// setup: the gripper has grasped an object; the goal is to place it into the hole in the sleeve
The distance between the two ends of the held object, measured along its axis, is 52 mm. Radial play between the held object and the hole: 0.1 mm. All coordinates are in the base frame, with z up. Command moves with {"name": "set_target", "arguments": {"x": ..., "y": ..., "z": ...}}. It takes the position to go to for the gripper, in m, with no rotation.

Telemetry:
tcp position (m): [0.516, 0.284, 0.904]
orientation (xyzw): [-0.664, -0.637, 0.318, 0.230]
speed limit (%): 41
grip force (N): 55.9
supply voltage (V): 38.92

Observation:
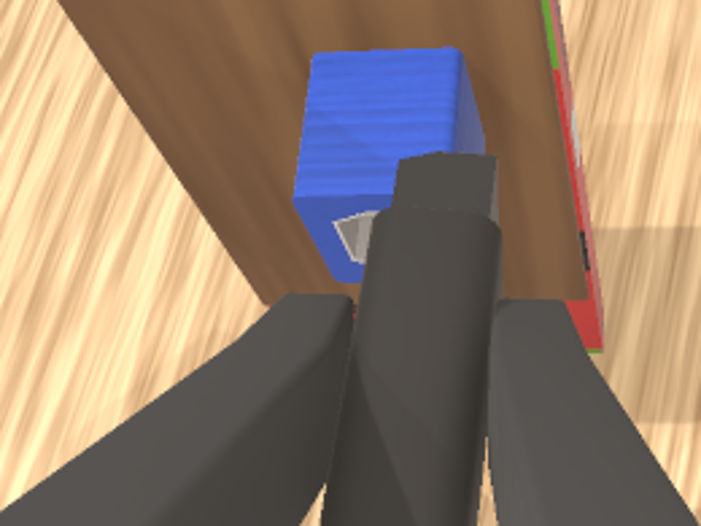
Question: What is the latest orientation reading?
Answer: [-0.664, -0.637, 0.318, 0.230]
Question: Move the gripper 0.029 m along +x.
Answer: {"name": "set_target", "arguments": {"x": 0.545, "y": 0.284, "z": 0.904}}
